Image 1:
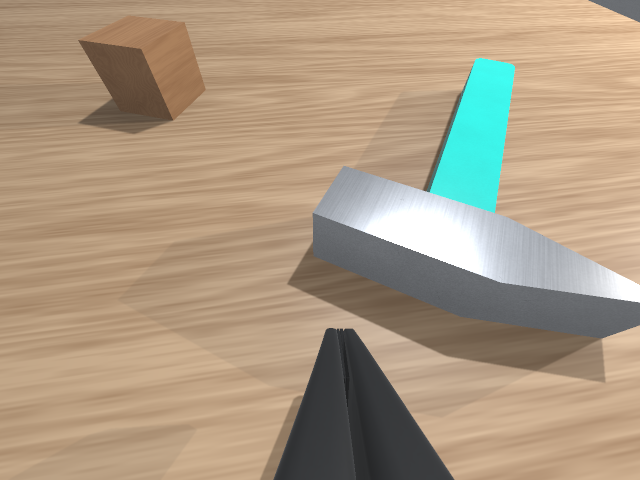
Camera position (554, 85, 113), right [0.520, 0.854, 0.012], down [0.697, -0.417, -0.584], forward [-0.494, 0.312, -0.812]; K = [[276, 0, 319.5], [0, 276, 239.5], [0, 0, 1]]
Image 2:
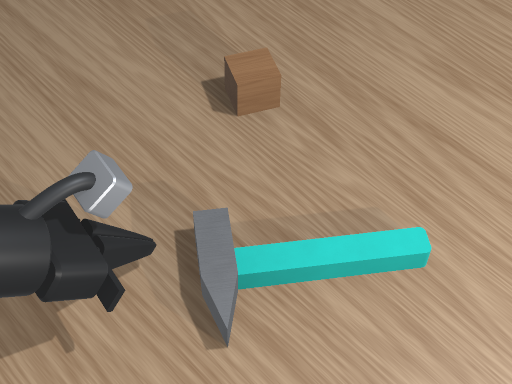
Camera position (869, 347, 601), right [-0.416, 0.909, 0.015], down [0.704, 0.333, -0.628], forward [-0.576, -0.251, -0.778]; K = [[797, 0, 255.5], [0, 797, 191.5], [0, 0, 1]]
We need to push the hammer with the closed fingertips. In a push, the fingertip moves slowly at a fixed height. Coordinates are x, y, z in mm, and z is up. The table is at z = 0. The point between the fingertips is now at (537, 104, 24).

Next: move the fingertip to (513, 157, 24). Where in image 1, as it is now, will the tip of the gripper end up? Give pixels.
(413, 223)

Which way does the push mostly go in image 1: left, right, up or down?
up

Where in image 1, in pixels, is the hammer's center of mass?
(438, 236)

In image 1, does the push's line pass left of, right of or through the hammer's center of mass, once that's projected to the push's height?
Left of it

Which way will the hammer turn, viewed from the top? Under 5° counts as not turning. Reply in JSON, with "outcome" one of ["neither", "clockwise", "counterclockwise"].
{"outcome": "clockwise"}

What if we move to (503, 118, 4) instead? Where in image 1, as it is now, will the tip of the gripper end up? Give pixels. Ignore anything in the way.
(321, 272)
